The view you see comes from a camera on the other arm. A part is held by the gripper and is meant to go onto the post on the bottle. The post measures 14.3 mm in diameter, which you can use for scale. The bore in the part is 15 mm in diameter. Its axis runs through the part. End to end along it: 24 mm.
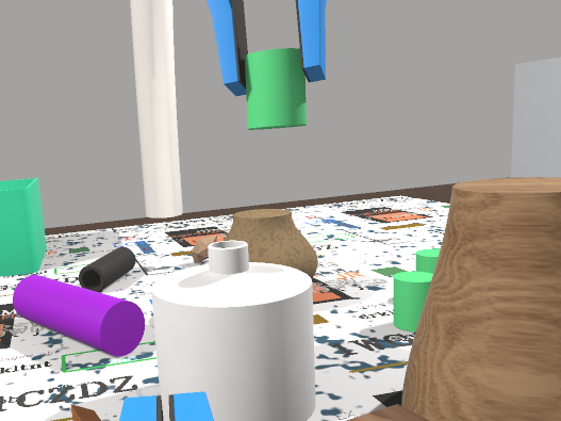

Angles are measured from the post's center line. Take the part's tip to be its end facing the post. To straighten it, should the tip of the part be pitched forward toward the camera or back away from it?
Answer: The tip should be pitched back away from the camera.
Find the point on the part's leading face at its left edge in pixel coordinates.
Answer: (247, 129)
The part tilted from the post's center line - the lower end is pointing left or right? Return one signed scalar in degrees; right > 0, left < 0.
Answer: -0.4
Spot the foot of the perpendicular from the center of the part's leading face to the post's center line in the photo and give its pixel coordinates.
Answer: (221, 132)
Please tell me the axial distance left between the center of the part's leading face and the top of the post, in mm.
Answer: 39
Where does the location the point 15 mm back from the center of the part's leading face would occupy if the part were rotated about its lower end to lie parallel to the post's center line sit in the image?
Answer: (275, 81)
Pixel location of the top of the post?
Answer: (227, 244)
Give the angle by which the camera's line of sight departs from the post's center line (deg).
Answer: 78.1
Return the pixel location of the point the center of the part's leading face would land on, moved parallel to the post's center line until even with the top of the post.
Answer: (281, 241)
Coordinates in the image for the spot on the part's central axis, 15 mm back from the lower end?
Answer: (275, 82)
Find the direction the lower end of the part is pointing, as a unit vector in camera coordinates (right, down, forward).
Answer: [0.07, 0.99, 0.15]
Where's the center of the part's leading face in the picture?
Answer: (276, 127)
